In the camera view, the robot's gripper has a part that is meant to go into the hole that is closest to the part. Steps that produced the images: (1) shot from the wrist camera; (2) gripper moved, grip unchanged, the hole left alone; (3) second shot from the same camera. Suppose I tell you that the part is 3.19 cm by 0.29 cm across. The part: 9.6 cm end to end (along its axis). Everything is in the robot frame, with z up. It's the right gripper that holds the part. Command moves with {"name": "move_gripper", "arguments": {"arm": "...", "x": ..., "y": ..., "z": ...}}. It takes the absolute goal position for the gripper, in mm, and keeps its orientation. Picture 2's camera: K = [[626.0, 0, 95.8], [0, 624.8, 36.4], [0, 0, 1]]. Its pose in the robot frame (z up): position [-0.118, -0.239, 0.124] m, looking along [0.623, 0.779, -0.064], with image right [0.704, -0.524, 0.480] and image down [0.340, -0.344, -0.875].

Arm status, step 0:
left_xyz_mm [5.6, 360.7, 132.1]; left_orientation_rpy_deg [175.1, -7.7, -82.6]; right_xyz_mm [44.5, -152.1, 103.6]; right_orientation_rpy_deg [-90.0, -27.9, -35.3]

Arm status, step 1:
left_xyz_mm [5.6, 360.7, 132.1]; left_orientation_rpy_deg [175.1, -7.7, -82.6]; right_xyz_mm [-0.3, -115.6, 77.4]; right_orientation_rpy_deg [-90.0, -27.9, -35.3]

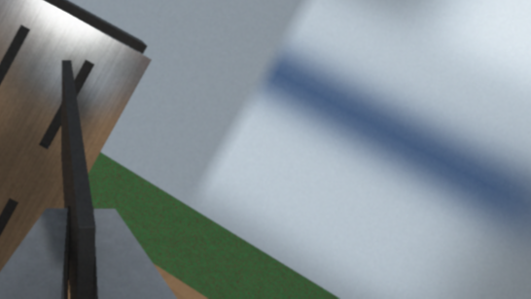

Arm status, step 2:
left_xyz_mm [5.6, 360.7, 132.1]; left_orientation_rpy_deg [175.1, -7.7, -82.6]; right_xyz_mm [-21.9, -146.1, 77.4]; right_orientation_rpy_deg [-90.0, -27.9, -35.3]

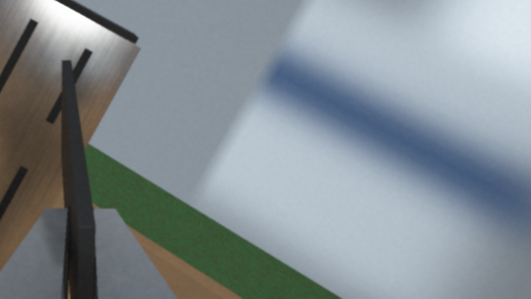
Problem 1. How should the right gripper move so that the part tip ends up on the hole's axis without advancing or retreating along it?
{"name": "move_gripper", "arguments": {"arm": "right", "x": -21.8, "y": -146.1, "z": 77.4}}

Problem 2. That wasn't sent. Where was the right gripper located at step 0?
[44.5, -152.1, 103.6]

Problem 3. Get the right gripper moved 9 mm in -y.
{"name": "move_gripper", "arguments": {"arm": "right", "x": -21.9, "y": -155.1, "z": 77.4}}

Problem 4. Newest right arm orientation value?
[-90.0, -27.9, -35.3]
